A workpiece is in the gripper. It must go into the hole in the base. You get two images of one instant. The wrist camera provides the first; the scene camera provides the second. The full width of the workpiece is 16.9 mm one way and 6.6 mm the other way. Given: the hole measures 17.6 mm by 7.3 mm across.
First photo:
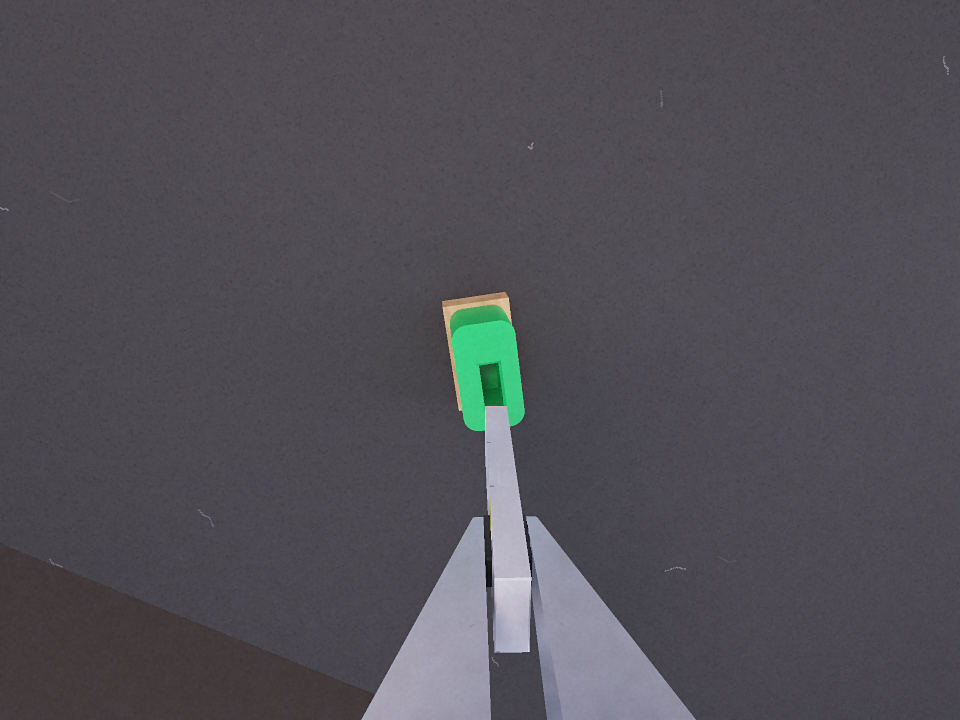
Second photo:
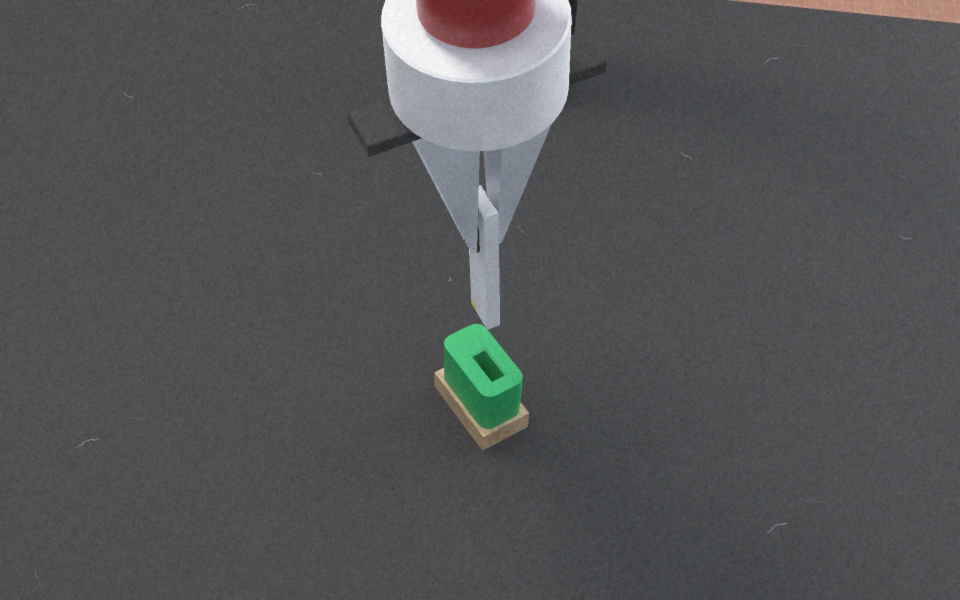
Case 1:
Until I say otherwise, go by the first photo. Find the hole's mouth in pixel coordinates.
[491, 387]

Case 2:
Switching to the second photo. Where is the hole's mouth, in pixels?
[488, 364]

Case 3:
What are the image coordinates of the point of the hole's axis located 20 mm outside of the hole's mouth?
[489, 339]

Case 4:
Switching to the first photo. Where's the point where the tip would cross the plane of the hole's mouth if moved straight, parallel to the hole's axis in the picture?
[484, 386]

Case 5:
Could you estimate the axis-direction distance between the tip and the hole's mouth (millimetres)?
40.2

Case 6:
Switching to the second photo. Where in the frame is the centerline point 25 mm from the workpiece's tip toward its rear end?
[484, 281]

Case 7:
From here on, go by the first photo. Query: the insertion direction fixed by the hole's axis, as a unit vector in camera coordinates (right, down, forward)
[-0.08, -0.31, 0.95]

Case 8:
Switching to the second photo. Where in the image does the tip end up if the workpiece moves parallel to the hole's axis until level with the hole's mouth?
[483, 366]

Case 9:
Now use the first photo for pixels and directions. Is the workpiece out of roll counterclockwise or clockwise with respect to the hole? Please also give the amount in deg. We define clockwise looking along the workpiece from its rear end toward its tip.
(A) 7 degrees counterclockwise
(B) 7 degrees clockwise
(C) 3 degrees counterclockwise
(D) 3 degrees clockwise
B

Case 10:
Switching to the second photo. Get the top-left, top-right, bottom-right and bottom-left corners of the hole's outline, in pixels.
[472, 355], [484, 349], [504, 374], [491, 380]

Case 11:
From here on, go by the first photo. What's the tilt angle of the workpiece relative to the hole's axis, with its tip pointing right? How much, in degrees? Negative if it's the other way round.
4

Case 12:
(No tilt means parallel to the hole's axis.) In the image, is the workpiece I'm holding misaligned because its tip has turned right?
Yes

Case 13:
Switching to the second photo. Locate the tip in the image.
[485, 314]

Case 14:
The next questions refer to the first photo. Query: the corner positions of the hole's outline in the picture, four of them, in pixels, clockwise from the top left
[479, 366], [498, 363], [504, 407], [485, 410]

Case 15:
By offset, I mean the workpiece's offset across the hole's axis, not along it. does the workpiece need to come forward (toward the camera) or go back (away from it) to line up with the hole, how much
back, 0.9 mm

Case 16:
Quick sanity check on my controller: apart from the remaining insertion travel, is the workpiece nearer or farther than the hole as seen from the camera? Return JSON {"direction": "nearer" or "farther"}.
{"direction": "nearer"}

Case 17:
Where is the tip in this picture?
[495, 430]

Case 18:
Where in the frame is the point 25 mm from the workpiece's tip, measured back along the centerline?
[499, 470]

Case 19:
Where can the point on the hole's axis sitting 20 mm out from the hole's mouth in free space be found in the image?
[497, 406]

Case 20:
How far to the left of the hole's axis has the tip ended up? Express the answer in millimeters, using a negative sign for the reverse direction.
2.4

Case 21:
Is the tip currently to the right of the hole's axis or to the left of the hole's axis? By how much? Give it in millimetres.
2.4 mm left

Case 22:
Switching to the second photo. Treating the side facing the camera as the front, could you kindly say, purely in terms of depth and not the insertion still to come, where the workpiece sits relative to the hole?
In front of it

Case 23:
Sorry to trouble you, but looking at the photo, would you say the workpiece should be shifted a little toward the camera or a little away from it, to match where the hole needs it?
away
